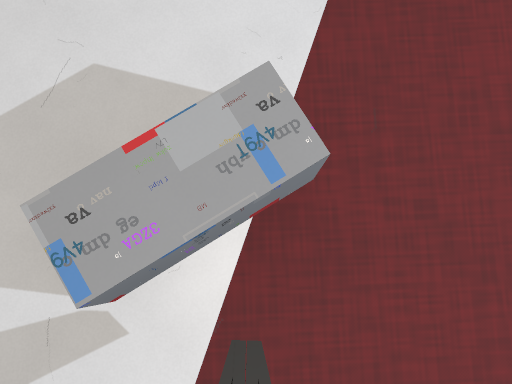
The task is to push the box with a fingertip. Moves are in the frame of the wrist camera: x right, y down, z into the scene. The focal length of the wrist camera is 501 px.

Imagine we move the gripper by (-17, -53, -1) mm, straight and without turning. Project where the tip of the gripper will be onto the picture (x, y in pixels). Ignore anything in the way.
(177, 139)

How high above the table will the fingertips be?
36 mm

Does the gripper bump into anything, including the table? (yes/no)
yes
